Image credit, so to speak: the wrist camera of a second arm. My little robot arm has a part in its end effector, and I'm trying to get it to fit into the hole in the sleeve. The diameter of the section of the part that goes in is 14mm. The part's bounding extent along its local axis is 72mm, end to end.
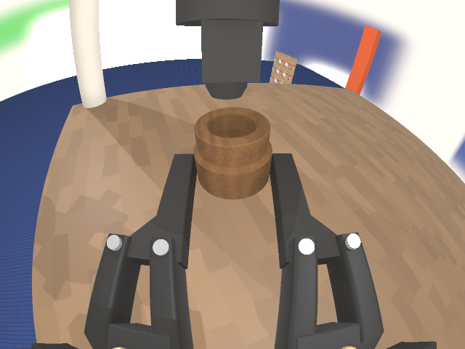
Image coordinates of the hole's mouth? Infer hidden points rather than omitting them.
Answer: [232, 123]
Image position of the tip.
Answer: [226, 95]
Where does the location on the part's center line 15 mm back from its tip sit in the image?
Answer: [226, 51]
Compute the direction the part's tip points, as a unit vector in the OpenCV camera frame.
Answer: [-0.02, 0.80, 0.60]
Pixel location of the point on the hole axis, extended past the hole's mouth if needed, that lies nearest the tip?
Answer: [231, 102]
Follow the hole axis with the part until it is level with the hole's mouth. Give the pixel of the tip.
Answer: [227, 114]
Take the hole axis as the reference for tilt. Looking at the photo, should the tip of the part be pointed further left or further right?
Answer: It should be pointed further right.
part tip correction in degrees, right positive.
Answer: 2.7
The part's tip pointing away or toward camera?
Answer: toward
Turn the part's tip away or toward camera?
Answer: away
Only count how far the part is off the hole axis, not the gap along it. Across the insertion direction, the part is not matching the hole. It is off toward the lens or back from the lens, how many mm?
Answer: Back from the lens, 6 mm.
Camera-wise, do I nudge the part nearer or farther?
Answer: nearer
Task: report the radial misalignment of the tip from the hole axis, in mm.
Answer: 7
